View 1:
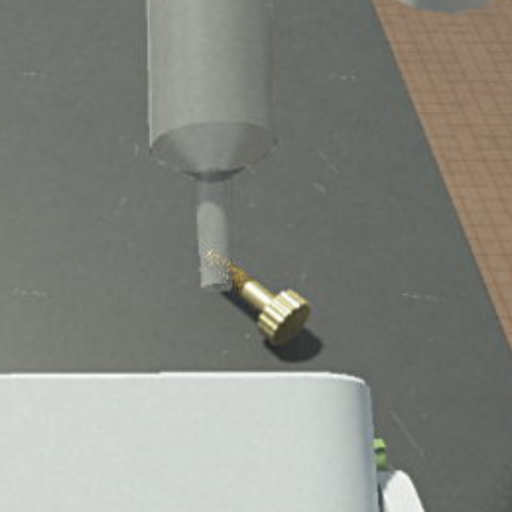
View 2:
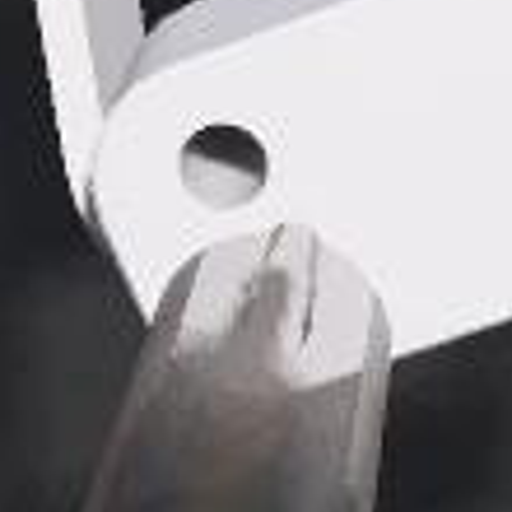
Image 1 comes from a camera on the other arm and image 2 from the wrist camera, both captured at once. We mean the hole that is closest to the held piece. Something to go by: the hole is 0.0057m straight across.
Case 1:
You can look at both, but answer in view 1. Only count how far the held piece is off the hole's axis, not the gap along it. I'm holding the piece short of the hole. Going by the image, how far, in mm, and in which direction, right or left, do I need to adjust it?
5.0 mm, right

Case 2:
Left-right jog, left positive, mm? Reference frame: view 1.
-5.0 mm

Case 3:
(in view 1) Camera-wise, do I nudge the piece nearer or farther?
nearer

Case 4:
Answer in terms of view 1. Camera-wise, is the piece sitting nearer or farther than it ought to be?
farther
